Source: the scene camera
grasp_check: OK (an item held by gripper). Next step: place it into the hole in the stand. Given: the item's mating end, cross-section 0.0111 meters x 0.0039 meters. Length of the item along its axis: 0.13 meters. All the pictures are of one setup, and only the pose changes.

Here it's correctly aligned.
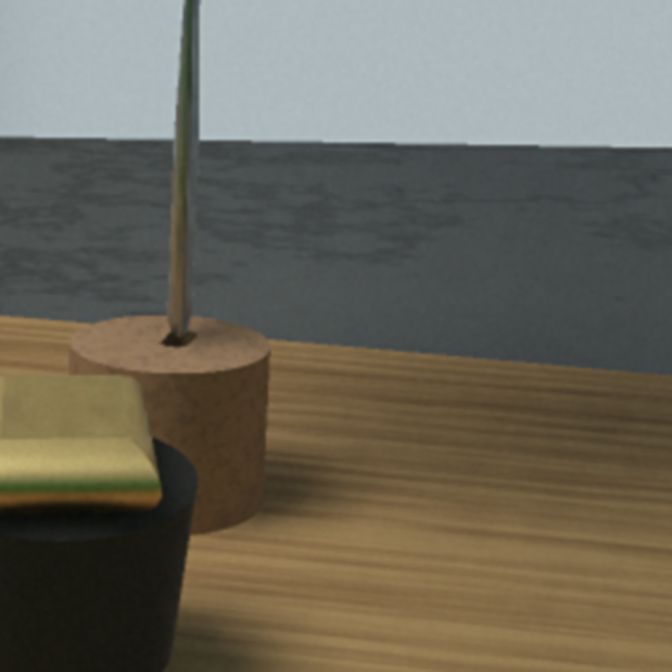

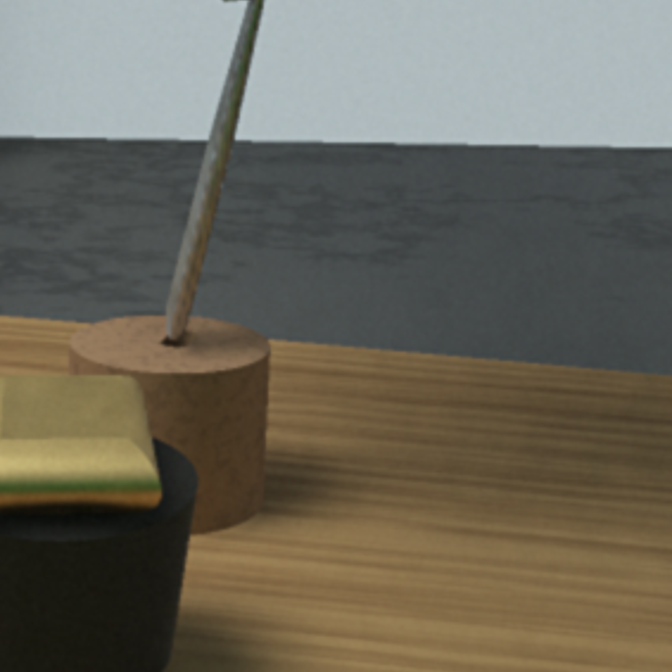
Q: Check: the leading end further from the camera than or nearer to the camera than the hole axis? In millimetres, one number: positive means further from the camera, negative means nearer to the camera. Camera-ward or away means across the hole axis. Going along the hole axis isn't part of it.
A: -5.0
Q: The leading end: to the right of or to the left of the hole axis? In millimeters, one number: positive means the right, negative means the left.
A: -1.6
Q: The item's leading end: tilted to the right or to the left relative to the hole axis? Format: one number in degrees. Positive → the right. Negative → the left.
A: -11
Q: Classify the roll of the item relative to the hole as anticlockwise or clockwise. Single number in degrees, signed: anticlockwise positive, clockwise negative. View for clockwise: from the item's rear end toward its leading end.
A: +24
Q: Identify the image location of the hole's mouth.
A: (179, 338)
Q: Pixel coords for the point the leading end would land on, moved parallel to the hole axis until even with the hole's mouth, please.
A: (171, 344)
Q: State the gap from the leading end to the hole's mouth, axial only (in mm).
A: 2.4 mm

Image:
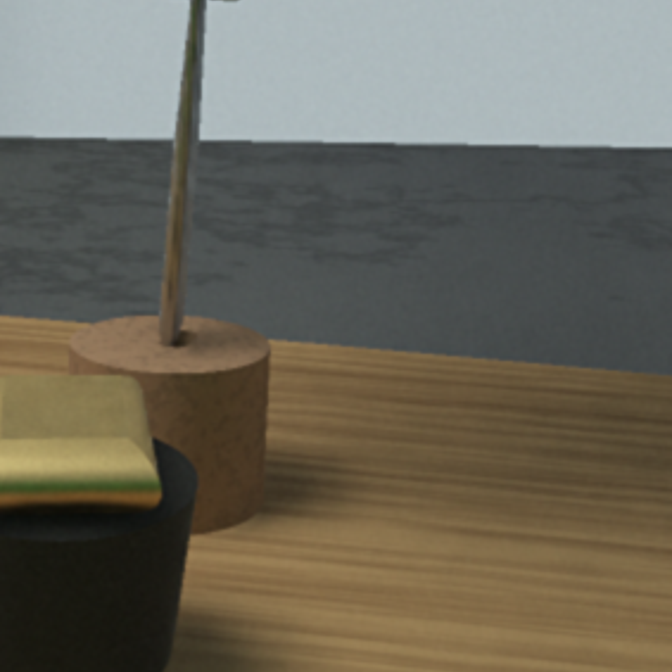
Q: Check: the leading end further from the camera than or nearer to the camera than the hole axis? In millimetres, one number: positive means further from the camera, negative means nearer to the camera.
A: -4.1
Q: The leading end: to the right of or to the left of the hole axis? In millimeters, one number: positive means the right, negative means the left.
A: -2.1
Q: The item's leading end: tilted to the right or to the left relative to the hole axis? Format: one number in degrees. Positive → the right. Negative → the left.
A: -3
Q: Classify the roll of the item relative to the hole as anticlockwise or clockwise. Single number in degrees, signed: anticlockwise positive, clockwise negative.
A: 0
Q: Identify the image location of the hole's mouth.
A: (179, 338)
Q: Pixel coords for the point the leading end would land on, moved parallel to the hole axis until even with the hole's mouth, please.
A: (169, 343)
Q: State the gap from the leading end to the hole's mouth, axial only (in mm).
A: 0.4 mm

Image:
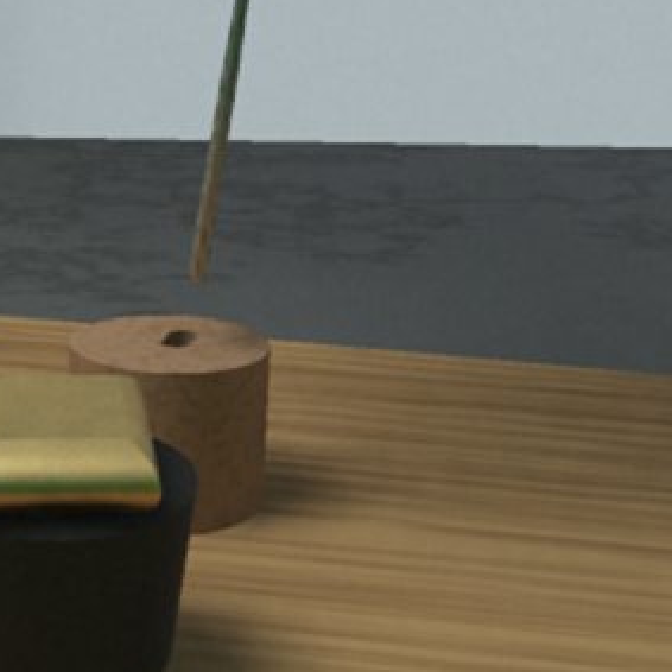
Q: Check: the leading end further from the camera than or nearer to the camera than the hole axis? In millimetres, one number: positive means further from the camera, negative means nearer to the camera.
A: -2.6
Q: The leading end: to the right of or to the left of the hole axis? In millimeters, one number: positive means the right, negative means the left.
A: +3.4
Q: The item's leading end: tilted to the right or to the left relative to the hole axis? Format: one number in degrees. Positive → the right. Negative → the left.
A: -7
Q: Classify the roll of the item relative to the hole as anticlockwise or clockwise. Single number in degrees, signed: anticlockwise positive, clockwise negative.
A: +11
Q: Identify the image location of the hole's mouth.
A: (179, 338)
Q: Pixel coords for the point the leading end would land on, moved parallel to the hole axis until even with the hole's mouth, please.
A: (194, 342)
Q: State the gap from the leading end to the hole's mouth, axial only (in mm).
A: 14.5 mm

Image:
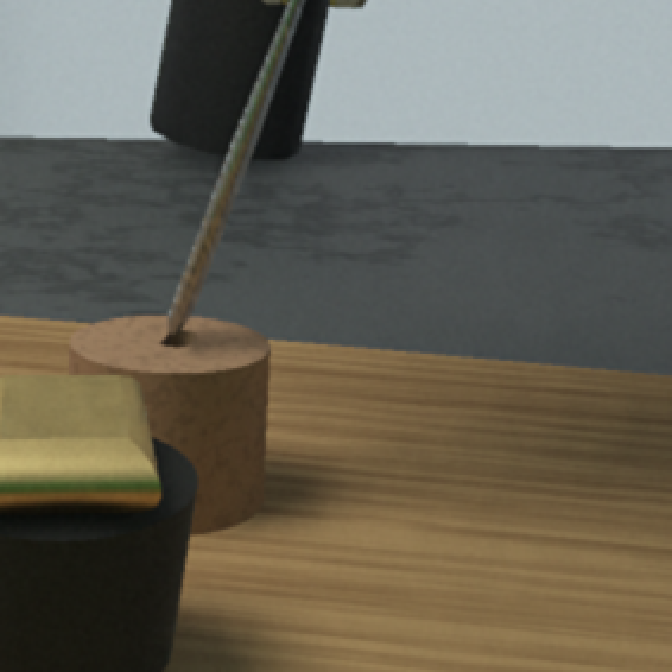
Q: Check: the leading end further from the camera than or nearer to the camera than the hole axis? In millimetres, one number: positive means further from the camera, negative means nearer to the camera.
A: -3.6
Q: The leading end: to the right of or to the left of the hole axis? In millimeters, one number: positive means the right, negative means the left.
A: -1.1
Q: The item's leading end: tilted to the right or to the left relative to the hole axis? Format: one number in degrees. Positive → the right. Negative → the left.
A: -17
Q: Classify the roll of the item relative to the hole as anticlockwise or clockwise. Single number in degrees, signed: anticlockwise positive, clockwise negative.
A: -2
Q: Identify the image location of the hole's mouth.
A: (179, 338)
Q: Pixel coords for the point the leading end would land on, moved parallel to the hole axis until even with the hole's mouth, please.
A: (173, 343)
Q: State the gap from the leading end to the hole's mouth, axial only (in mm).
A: 3.0 mm

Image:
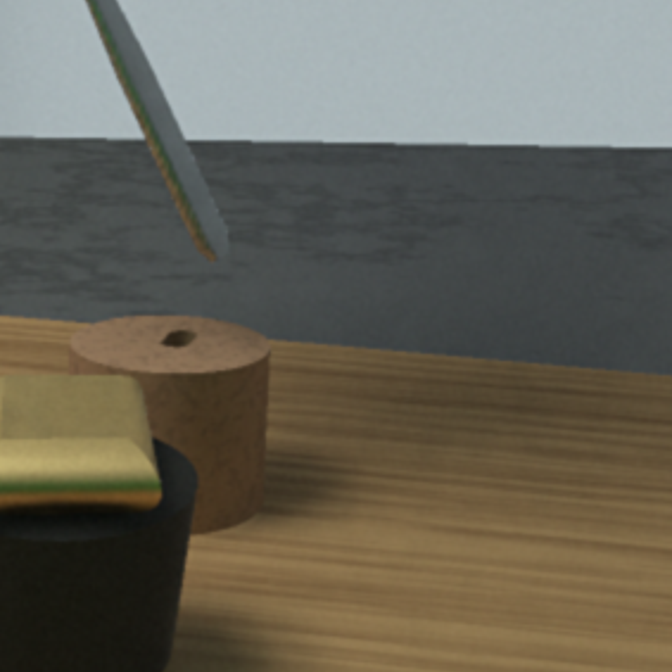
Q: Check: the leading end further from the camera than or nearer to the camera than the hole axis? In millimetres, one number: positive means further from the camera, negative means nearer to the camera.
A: -2.0
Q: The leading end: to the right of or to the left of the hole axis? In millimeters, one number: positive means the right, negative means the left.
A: +8.5
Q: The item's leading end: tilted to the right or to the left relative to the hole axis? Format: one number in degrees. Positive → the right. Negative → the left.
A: +27
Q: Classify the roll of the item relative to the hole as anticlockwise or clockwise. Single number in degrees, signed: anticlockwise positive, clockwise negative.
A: -18
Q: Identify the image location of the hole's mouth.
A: (179, 338)
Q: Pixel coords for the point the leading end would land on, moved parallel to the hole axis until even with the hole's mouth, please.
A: (216, 342)
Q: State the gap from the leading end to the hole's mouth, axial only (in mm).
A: 19.9 mm
